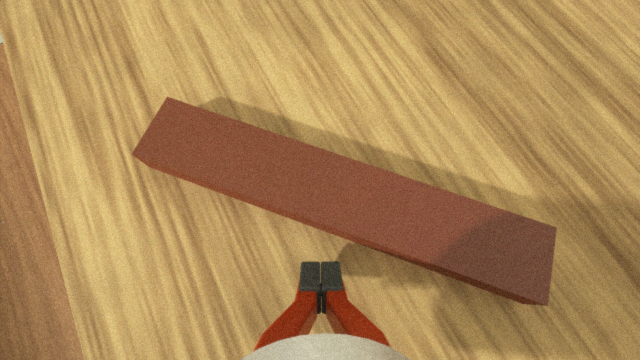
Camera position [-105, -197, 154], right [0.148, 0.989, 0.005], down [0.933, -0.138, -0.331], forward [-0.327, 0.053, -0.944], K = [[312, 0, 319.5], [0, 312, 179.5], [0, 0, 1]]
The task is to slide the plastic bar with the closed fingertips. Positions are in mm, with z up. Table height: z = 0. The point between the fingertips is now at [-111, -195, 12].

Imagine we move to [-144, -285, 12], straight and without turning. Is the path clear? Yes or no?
Yes

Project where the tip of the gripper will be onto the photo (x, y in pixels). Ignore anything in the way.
[114, 228]

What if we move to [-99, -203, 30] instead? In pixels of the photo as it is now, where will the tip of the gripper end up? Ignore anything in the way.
[302, 308]

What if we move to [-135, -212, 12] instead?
[276, 224]

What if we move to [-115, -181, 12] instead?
[350, 259]

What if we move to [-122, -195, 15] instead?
[316, 247]
